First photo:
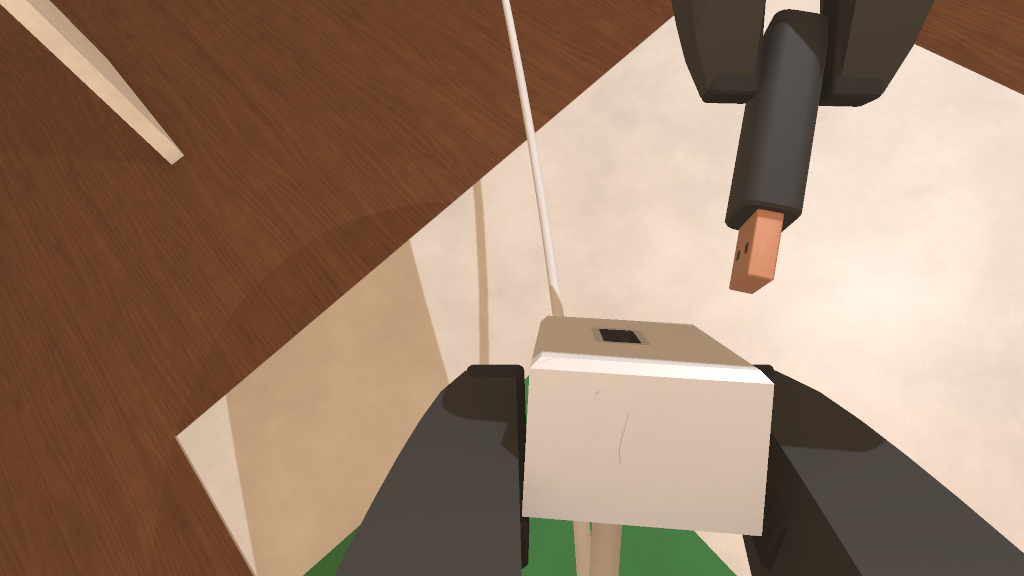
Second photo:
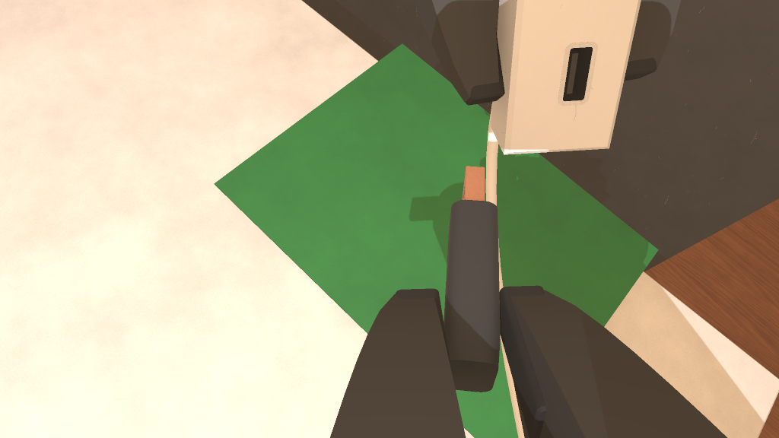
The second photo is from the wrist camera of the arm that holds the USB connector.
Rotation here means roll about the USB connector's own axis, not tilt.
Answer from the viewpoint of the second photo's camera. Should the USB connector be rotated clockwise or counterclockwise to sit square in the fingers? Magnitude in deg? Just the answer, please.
1.9 degrees clockwise
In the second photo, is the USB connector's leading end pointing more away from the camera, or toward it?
away
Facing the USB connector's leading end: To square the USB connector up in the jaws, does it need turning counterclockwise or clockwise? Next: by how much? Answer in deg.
1.9 degrees counterclockwise
